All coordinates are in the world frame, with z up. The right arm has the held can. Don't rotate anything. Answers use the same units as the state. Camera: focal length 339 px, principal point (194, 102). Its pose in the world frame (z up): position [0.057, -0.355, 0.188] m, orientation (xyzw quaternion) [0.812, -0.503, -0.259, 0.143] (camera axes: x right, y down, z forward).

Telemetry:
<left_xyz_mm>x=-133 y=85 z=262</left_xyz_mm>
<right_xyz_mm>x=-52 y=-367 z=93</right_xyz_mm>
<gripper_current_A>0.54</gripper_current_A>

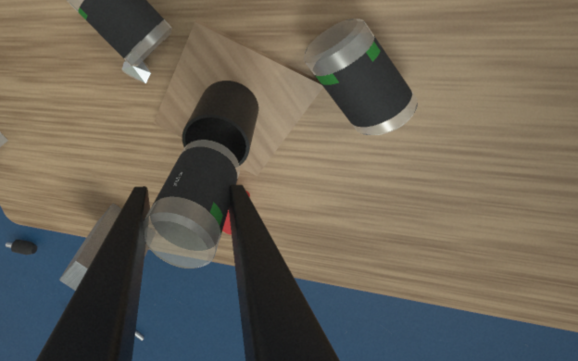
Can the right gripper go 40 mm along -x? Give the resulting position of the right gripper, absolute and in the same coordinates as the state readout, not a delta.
x=-92 y=-367 z=93
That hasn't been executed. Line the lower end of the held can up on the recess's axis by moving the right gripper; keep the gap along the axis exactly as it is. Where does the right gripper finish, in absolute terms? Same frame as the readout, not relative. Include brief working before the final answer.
Now at x=-52 y=-367 z=93
Move by x=6 y=2 z=0
x: -52 + 6 = -46
y: -367 + 2 = -365
z: 93 + 0 = 93
Answer: x=-46 y=-365 z=93
